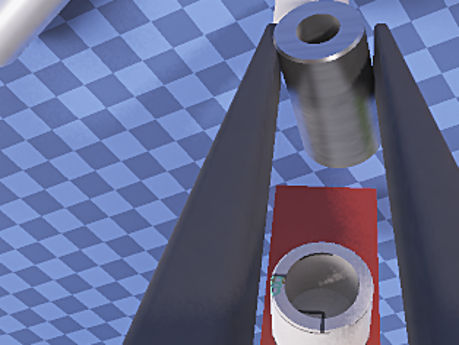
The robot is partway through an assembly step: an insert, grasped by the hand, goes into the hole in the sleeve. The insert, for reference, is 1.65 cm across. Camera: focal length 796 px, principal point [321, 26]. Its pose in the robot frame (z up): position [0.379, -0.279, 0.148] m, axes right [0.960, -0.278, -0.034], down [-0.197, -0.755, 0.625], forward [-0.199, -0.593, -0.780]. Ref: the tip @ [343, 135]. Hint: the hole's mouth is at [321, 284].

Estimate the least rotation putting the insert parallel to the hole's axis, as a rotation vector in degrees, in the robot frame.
[-3, 1, -11]
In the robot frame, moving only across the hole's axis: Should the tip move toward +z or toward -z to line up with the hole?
+z
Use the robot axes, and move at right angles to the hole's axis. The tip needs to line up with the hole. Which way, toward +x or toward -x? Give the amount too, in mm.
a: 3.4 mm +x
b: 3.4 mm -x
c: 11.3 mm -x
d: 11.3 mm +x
b
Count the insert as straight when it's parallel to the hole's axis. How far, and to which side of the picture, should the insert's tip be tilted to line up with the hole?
11° to the left
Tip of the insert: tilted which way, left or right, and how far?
11° to the right
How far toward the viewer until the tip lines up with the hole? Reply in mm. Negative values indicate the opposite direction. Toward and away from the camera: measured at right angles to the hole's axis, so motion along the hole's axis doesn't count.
5.8
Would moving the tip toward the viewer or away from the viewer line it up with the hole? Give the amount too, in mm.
toward, 5.8 mm
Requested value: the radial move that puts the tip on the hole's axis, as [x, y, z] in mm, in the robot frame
[-3.4, 1.0, 5.8]
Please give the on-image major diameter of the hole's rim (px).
75 px
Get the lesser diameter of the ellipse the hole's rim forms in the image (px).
66 px
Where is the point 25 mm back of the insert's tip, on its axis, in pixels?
[321, 45]
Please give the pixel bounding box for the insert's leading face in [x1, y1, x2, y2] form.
[303, 104, 384, 168]
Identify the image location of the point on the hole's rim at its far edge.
[323, 252]
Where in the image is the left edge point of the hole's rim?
[284, 282]
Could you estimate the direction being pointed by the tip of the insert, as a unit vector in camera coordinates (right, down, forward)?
[0.17, 0.74, 0.65]
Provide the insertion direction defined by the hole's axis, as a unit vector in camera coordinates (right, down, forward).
[-0.01, 0.78, 0.63]
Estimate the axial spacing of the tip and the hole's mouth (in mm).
43.0 mm
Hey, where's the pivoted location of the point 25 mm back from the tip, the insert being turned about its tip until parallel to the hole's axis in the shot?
[347, 39]
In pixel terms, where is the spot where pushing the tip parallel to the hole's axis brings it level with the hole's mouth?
[337, 262]
